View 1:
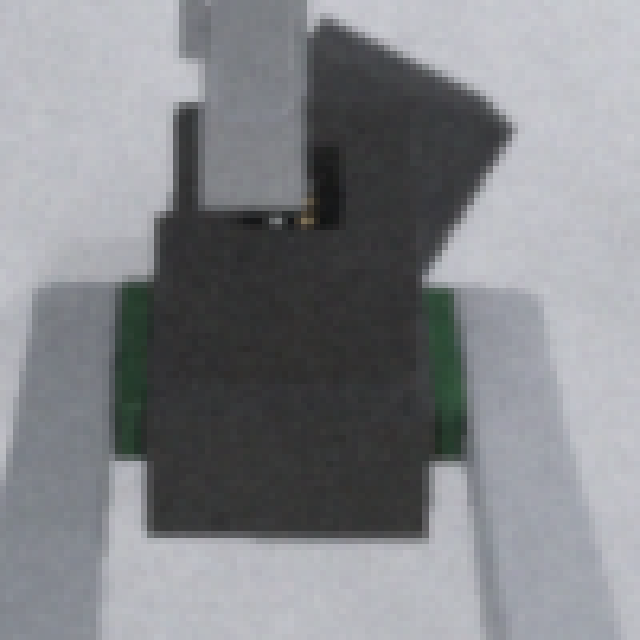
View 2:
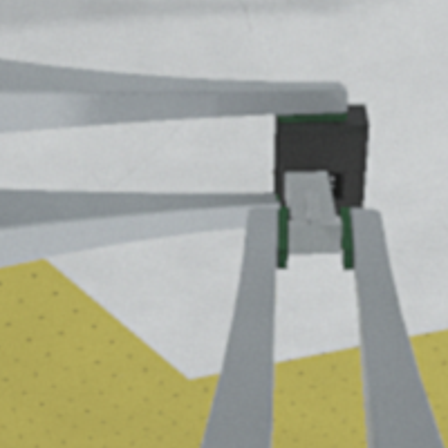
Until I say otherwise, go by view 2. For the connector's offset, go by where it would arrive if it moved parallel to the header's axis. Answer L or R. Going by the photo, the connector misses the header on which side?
L
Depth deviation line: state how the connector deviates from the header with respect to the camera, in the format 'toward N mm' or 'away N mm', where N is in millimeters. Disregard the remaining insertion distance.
toward 3.4 mm
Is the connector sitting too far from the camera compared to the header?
No
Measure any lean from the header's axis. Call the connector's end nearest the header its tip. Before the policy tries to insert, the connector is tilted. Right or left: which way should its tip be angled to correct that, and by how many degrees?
Right, 3 degrees
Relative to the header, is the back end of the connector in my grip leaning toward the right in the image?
Yes
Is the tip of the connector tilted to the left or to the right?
The tip is tilted to the left.
